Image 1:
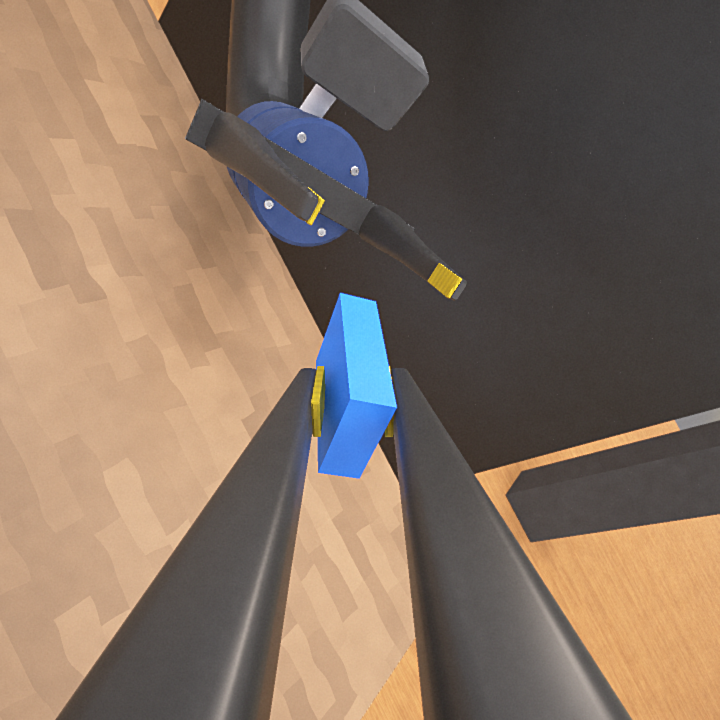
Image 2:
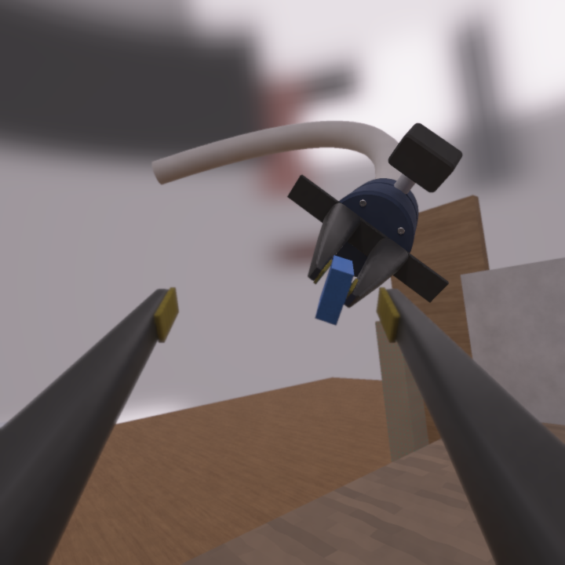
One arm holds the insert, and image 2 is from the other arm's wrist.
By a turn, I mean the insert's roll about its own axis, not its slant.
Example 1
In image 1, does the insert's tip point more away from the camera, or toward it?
Away
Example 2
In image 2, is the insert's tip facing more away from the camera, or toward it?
Toward
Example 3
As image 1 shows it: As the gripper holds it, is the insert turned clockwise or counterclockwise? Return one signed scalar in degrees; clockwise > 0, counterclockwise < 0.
19
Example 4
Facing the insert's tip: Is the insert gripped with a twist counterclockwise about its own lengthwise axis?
Yes
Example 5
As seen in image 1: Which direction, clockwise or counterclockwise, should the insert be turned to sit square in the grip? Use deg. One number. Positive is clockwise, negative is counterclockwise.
-19
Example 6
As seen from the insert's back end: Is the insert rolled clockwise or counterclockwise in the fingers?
Clockwise
